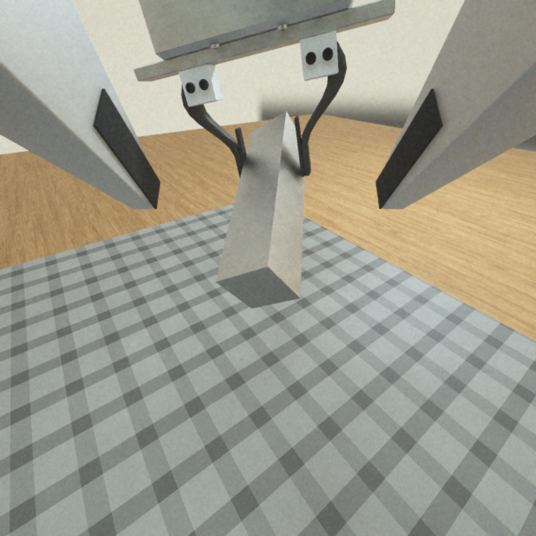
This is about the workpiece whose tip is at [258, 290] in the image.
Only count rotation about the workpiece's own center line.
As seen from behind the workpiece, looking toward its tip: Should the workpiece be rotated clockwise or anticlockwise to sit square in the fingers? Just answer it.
anticlockwise
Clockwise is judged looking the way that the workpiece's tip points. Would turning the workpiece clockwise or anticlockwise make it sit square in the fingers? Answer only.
anticlockwise
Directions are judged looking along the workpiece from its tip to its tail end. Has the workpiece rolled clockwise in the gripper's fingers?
no
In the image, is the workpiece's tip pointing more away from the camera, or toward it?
toward
